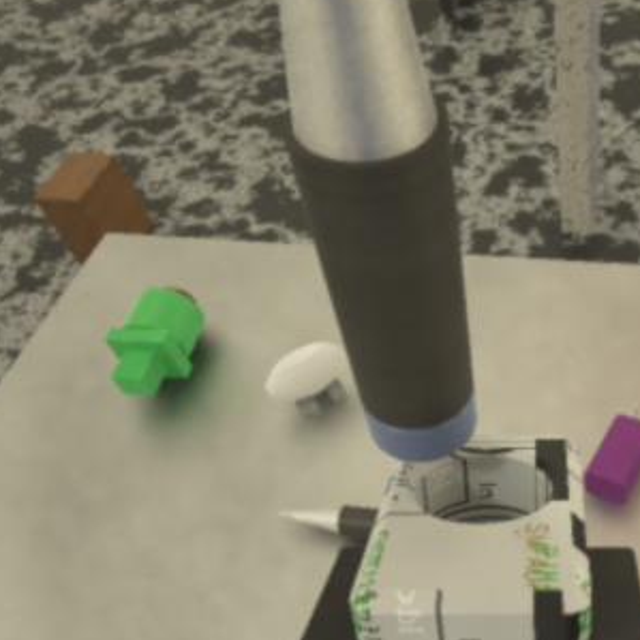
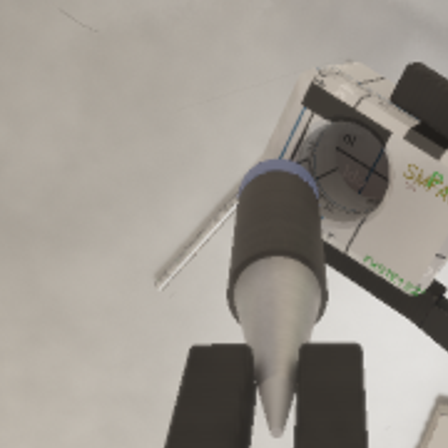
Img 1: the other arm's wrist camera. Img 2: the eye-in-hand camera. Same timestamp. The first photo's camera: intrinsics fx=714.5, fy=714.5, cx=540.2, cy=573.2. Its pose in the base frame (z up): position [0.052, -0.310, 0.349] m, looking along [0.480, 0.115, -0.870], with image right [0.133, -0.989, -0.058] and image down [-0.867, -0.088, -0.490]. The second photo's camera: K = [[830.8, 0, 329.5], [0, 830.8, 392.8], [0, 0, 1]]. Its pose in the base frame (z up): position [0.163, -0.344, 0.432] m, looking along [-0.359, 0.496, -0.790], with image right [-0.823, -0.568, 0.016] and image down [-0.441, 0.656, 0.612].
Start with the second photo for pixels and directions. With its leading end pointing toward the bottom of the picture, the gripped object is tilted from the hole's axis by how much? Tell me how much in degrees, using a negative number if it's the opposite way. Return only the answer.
-19
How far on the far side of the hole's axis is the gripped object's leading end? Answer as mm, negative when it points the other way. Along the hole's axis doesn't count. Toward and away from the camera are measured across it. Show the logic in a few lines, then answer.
The second photo: leading end at (278, 196), hole at (340, 173)
The first photo: leading end at (423, 423), hole at (483, 482)
Let g be the gap along the axis, d the offset away from the second photo's camera, and s the offset downward in the second photo
s ≈ -1.7 mm
In the second photo it looks 14.2 mm out along the axis: 0.34 g + 0.94 d + 0.01 s = 14.2
In the first photo it looks 9.8 mm out along the axis: 0.87 g + 0.32 d - 0.39 s = 9.8
Solving: g = 5.7 mm, d = 13.1 mm
Answer: 13.1
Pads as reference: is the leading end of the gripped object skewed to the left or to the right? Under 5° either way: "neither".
neither
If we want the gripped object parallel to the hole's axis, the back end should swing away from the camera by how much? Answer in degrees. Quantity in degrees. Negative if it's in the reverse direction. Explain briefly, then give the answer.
Leading end at (278, 196)
50 mm back along its center line: (277, 304)
If it were straight, that would be at (168, 250)
The difference has a component of 60.2 px nearer to the camera
At about 5.19 px/mm, that's 60.2 / 5.19 = 11.6 mm
Its back end leans asin(11.6 / 50) = 13° that way, so its leading end points further from the camera
Answer: 13
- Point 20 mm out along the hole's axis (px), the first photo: (476, 357)
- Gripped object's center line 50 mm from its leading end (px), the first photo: (359, 89)
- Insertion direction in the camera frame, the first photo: [0.00, 0.79, 0.61]
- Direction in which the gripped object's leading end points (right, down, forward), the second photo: [-0.05, -0.56, 0.83]
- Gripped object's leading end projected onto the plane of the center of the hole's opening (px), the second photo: (287, 191)
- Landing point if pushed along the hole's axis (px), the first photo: (427, 455)
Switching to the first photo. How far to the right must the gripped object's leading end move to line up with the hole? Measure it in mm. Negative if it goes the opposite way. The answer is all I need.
8.6
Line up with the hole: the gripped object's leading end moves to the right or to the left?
Right
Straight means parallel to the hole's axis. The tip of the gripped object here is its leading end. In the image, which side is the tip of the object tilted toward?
Right
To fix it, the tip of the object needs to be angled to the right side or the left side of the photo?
It needs to be angled to the left side.
